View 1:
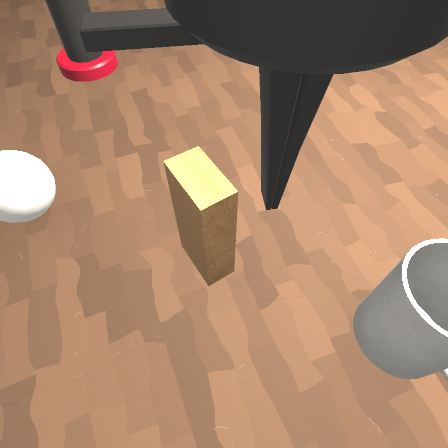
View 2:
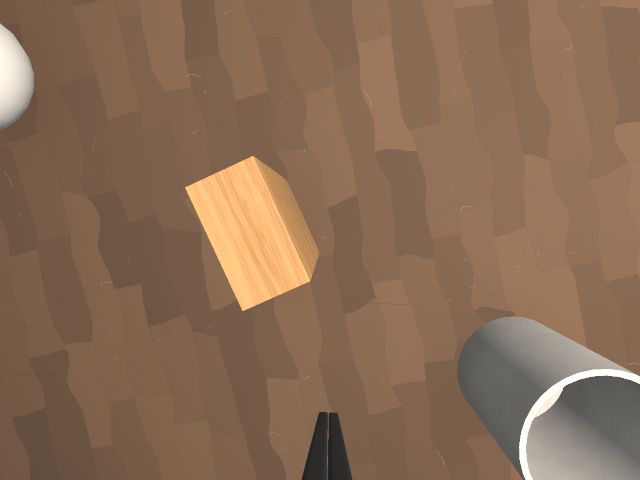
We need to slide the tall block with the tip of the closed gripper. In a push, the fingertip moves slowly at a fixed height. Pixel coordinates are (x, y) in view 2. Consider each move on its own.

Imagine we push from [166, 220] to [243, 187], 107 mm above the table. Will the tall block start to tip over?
Yes.

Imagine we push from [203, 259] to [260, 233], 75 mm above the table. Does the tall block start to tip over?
Yes.

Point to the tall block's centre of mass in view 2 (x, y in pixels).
[270, 228]
